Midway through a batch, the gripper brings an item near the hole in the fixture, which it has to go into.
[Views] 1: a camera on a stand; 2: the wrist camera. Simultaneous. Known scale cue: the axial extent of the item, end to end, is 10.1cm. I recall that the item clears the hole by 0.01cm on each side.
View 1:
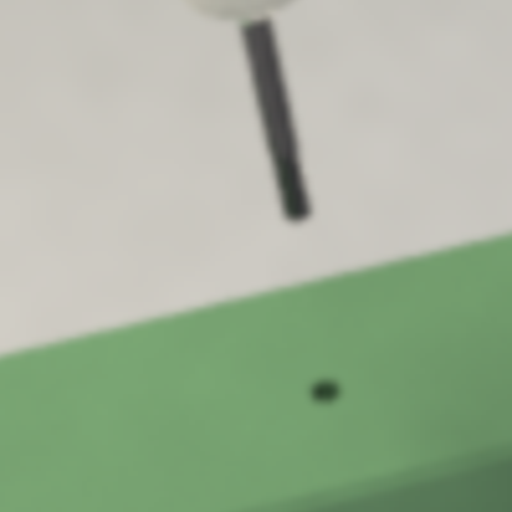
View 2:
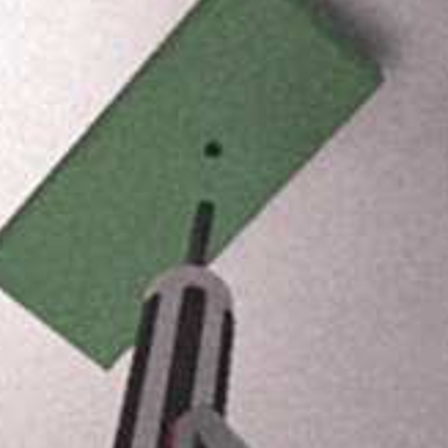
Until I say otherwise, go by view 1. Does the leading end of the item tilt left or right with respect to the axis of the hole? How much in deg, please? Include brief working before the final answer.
Leading end at [297, 213]
20 mm back along its center line: [267, 75]
If it were straight, that would be at [284, 68]
The difference has a component of 17.2 px left
At about 10.01 px/mm, that's 17.2 / 10.01 = 1.7 mm
Its rear end leans asin(1.7 / 20) = 5° that way, so its leading end points right
Answer: Right, 5 degrees
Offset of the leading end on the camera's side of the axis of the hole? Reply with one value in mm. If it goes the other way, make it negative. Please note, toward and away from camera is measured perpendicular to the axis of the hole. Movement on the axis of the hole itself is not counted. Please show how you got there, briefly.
View 1: leading end at [297, 213], hole at [325, 391]
View 2: leading end at [205, 207], hole at [213, 150]
Let g be the gap along the axis, d the offset away from view 1's camera, and s the offset to the right in view 1
s ≈ -1.2 mm
In view 1 it looks 18.7 mm out along the axis: 0.69 g + 0.72 d = 18.7
In view 2 it looks 9.8 mm out along the axis: 0.32 g - 0.72 d - 0.62 s = 9.8
Solving: g = 27.5 mm, d = -0.4 mm
Answer: 0.4
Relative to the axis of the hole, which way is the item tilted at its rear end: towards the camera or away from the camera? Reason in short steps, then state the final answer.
Leading end at [297, 213]
20 mm back along its center line: [267, 75]
If it were straight, that would be at [284, 68]
The difference has a component of 5.1 px towards the camera
At about 6.48 px/mm, that's 5.1 / 6.48 = 0.8 mm
Its rear end leans asin(0.8 / 20) = 2° that way, so its leading end points away from the camera
Answer: Towards
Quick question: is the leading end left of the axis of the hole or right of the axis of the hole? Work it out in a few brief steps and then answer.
Leading end at [297, 213], hole at [325, 391]
Gap along the axis ≈ 27.4 mm
Pushed straight in, it lands at [315, 395]
Its miss has a component of 11.1 px left
Scale that way ≈ 9.09 px/mm
Offset = 11.1 / 9.09 = 1.2 mm
Answer: Left
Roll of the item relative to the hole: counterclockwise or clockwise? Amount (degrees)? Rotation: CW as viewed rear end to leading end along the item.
Unclear from this view: probably between 25 degrees clockwise and 12 degrees counterclockwise. I'd look again from closer, or from another side.
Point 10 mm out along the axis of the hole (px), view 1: [319, 327]
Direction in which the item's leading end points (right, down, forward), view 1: [0.10, 0.69, 0.71]
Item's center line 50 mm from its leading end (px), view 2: [180, 361]
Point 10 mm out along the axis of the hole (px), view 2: [212, 167]
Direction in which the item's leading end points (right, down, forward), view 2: [0.05, -0.56, 0.83]
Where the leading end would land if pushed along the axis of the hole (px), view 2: [209, 155]
